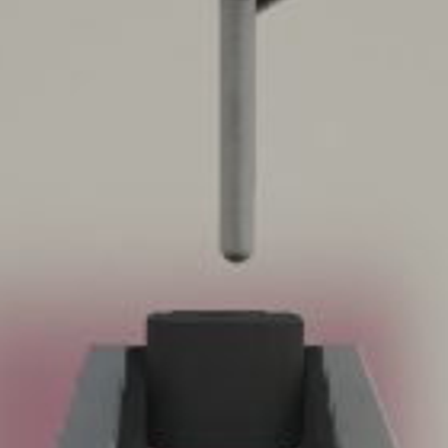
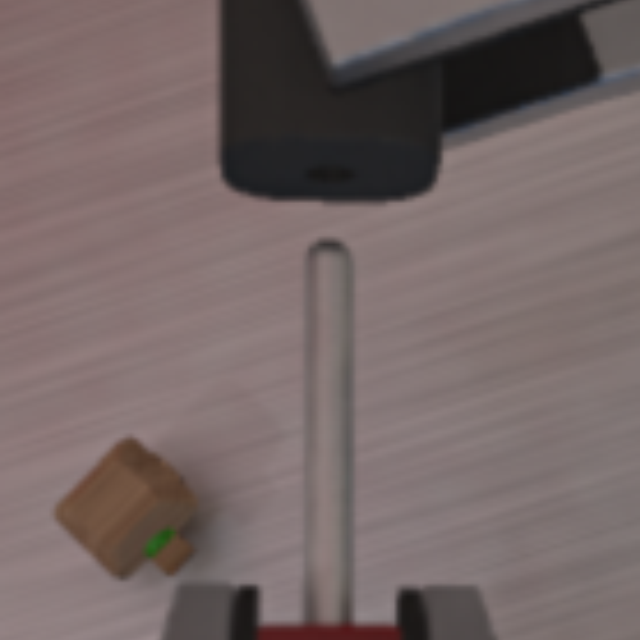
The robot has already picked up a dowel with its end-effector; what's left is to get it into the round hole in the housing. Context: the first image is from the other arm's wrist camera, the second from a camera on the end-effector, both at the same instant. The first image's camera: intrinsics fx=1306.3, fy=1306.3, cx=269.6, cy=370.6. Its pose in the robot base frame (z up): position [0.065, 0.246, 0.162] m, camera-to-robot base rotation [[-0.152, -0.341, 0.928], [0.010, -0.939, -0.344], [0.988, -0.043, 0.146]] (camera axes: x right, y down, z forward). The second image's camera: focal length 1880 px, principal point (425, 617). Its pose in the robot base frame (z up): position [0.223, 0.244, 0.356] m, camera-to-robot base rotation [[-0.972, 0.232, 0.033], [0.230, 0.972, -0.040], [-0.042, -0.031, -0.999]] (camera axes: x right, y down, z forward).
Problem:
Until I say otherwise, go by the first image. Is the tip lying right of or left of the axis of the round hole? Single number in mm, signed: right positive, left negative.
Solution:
2.2
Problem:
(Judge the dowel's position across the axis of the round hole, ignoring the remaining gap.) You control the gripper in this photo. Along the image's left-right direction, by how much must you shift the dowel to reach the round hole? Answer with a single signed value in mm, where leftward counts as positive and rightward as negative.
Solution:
+2.2 mm
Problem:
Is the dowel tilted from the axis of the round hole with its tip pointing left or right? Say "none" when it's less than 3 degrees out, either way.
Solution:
none
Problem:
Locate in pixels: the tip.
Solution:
(237, 263)
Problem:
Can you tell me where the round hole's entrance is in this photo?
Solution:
(219, 316)
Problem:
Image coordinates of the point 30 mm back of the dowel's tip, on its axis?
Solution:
(237, 28)
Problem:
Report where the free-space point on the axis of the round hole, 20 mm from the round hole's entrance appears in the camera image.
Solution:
(220, 162)
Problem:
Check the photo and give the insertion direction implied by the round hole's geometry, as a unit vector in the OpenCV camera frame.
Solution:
[-0.01, 0.99, 0.12]
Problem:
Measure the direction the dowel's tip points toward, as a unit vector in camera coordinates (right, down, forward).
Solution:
[-0.01, 0.99, 0.12]
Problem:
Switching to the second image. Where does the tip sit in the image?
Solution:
(328, 240)
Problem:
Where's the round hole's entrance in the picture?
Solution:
(330, 174)
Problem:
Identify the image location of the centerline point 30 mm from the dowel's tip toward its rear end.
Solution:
(328, 559)
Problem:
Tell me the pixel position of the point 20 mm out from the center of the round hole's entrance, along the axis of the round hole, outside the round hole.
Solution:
(328, 383)
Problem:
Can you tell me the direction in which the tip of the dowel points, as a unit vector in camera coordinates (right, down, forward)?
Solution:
[0.00, -1.00, 0.06]
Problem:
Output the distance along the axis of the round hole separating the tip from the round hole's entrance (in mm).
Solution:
6.9 mm
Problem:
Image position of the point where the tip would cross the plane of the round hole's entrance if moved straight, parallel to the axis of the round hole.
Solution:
(329, 167)
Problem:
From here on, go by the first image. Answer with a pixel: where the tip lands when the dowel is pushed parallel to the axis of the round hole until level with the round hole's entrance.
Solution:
(236, 316)
